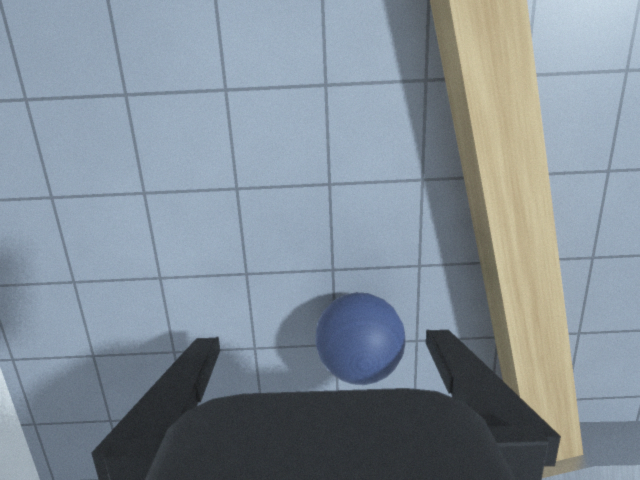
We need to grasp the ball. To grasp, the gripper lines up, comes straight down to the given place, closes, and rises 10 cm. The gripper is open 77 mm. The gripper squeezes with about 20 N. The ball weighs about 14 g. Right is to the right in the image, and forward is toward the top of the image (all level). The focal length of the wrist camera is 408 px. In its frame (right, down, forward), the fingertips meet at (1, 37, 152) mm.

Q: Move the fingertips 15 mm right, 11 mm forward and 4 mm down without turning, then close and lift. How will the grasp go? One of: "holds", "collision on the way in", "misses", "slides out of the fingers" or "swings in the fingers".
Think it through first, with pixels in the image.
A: Open fingertips: (259, 312) and (465, 305)
Their height above the table: 22 mm
Way in: clear.
The fingers overlap it by 8 mm from their tips.
They meet a corner or a slope.
That's too steep for friction to hold.
Answer: slides out of the fingers
